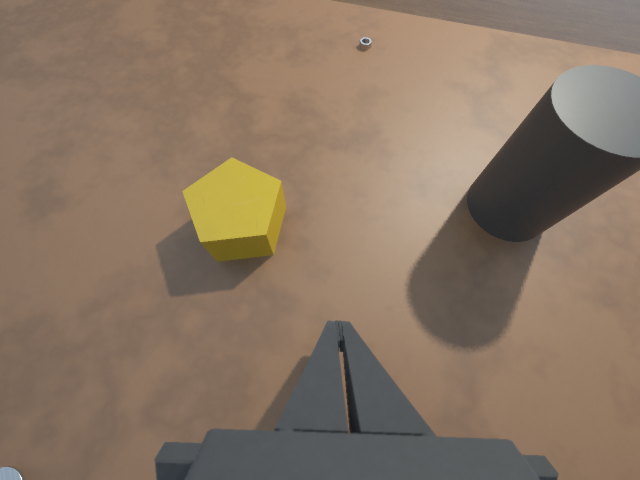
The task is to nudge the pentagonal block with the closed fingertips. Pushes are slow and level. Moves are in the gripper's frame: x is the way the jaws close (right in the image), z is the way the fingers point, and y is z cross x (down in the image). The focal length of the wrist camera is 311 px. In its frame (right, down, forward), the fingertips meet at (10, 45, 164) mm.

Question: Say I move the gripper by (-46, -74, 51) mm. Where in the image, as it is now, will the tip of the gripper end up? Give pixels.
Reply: (268, 179)

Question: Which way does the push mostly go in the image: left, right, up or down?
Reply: up

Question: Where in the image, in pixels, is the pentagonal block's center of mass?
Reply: (238, 212)

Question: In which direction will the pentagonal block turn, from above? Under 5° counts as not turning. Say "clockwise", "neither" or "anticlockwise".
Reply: anticlockwise

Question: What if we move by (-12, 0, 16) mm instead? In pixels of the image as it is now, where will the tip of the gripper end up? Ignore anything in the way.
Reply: (315, 311)

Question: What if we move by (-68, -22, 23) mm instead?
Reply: (221, 268)

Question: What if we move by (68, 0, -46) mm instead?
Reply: (522, 386)
